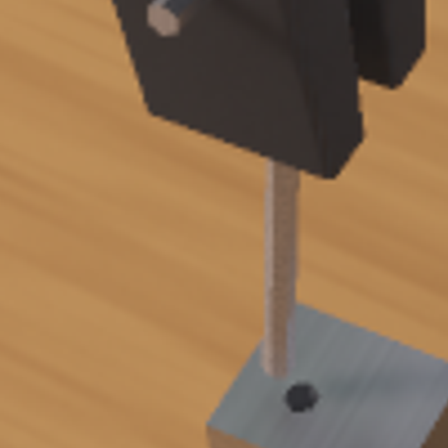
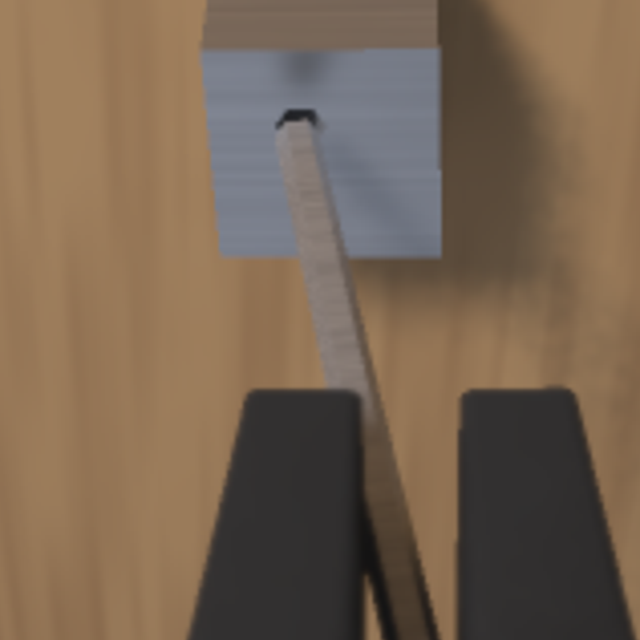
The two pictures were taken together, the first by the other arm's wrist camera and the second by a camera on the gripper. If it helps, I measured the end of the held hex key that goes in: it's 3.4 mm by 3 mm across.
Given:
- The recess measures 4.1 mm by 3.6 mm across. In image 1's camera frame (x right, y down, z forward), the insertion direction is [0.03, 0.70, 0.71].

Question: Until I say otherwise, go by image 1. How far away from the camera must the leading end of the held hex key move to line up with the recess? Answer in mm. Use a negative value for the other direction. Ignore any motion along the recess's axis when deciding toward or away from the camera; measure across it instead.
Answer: -1
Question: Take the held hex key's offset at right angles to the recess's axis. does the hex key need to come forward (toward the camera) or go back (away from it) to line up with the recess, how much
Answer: forward, 1 mm
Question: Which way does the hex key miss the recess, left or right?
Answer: left
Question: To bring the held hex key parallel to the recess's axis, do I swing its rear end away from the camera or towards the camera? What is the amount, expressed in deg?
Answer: 8° towards
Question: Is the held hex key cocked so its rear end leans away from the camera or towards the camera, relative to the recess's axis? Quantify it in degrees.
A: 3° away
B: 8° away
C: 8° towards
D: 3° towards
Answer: B
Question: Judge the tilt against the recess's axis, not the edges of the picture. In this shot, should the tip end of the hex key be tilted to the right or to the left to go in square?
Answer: It should be tilted to the right.
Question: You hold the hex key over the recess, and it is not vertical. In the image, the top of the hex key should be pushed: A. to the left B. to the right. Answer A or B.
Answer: A
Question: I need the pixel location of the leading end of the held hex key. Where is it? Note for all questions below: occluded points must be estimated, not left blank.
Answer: (278, 368)
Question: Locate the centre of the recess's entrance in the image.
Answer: (301, 397)
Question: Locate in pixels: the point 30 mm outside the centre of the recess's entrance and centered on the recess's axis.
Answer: (280, 225)
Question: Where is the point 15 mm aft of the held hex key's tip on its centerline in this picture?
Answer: (280, 267)
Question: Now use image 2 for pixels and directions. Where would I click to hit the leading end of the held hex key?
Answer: (296, 134)
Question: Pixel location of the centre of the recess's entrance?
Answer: (301, 126)
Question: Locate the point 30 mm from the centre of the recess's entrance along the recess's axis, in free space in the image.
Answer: (283, 400)
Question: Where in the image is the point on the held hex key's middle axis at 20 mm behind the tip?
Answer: (335, 312)
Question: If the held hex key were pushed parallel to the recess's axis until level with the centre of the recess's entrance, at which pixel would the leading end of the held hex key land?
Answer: (298, 102)
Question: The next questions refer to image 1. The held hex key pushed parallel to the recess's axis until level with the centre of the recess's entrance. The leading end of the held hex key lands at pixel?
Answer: (281, 389)
